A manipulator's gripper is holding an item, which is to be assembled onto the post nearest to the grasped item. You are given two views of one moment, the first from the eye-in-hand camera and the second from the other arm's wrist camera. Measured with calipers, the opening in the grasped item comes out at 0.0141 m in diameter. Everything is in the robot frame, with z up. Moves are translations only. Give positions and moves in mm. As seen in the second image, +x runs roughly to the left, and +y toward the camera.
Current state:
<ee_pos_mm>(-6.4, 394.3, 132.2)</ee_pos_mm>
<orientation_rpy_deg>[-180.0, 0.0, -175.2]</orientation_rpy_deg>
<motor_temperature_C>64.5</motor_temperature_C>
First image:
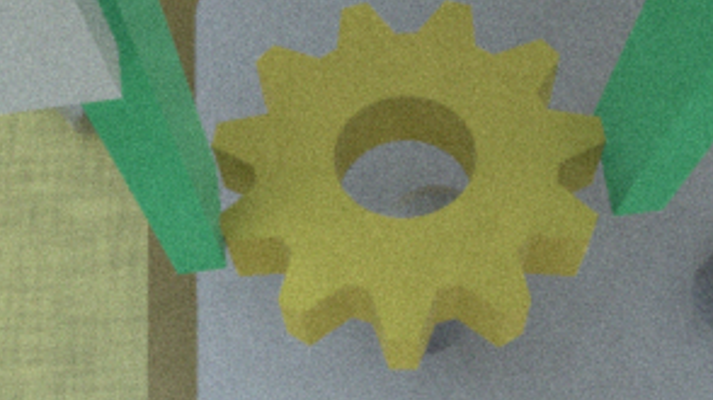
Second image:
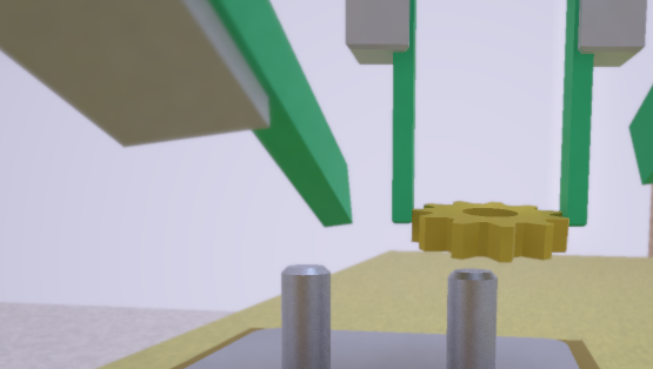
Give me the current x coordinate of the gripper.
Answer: -6.4 mm
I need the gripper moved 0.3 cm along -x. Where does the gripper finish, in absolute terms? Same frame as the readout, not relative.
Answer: (-9.4, 394.3, 132.2)
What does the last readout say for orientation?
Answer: [-180.0, 0.0, -175.2]
